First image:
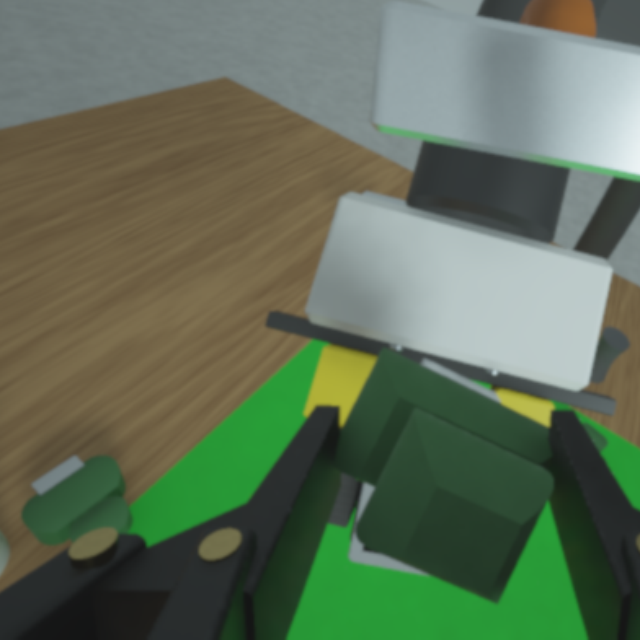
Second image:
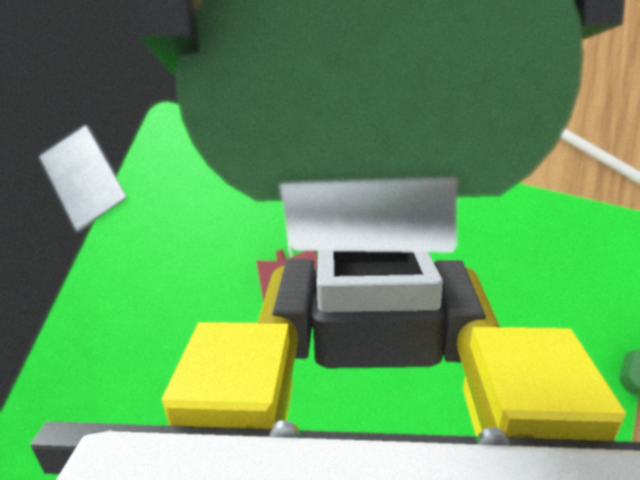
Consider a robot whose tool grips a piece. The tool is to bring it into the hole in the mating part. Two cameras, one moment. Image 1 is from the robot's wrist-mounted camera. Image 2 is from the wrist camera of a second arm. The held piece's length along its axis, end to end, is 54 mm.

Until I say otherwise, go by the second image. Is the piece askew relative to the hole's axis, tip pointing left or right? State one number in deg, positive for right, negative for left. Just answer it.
5
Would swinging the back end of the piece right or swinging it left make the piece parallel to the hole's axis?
Right
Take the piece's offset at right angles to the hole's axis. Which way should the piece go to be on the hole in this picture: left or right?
left
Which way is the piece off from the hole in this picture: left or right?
right
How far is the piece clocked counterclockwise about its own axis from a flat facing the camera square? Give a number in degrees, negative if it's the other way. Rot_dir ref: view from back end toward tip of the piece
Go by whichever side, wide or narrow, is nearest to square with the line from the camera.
-10
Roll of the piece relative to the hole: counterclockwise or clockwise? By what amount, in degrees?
Clockwise, 15°
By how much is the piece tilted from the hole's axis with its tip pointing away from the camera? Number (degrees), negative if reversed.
1
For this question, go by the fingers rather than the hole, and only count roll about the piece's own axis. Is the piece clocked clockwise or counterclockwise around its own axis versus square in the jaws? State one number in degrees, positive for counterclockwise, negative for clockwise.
-25
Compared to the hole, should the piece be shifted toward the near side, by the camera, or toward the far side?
Toward the far side, 46.1 mm.
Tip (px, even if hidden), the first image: (441, 410)
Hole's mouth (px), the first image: (402, 523)
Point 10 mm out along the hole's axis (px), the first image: (399, 543)
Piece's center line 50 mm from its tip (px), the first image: (459, 524)
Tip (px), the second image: (382, 222)
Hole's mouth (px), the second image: (374, 257)
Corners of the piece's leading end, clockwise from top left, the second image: (333, 202), (455, 200), (452, 251), (294, 249)
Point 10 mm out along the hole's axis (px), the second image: (374, 221)
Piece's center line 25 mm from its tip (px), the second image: (370, 39)
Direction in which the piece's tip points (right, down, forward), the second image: [0.11, 0.92, 0.37]
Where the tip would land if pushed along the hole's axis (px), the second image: (379, 368)
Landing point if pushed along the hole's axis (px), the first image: (443, 383)
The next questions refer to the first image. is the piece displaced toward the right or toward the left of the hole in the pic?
toward the right
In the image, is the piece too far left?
No
